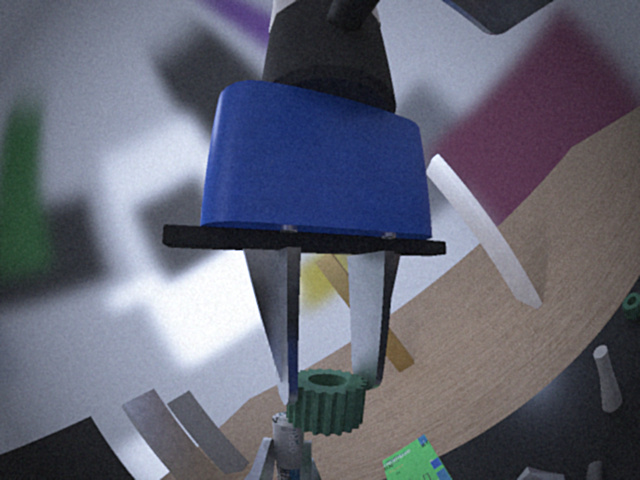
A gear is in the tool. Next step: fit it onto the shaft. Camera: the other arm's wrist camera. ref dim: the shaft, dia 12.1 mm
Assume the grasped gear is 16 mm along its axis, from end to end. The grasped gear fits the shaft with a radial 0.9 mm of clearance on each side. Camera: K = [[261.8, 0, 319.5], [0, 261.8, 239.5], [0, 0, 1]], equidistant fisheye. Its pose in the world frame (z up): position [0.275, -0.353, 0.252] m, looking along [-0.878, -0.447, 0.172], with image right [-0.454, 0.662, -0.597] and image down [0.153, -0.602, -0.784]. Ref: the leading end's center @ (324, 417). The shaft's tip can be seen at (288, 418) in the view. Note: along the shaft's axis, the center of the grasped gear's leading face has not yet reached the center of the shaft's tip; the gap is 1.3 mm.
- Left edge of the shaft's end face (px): (272, 418)
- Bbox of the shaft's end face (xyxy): [272, 411, 303, 426]
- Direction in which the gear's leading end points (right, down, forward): [-0.06, 0.98, -0.19]
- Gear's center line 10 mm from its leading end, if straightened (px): (324, 395)
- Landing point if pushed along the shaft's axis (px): (324, 420)
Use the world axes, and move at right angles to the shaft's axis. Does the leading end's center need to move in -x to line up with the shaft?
No
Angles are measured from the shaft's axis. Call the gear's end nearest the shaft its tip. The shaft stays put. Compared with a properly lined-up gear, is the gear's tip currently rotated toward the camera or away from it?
The tip is rotated 3.0° toward the camera.
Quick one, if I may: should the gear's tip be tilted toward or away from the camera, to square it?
Away
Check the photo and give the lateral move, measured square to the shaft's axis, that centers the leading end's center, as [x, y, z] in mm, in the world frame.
[5.4, -9.6, 8.2]
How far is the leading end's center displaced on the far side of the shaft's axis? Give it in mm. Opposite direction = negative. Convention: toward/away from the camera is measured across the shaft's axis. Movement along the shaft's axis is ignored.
-2
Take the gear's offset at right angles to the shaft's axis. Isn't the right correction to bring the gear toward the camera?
No
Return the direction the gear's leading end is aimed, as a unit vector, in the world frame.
[0.34, -0.54, -0.76]
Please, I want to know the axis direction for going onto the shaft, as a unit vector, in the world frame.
[0.27, -0.54, -0.80]
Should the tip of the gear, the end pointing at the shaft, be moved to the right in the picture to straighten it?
Yes
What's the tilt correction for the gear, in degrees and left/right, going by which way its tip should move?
3.7° right
